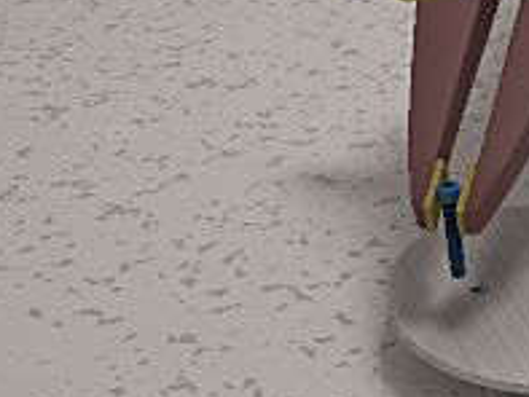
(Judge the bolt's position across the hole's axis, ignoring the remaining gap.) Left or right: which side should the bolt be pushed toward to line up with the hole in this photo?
right
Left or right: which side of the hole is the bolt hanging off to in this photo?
left
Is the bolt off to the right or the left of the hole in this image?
The left
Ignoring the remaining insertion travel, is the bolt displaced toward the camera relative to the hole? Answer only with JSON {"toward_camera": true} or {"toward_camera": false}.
{"toward_camera": true}
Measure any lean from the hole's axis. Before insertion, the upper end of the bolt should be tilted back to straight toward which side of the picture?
Right
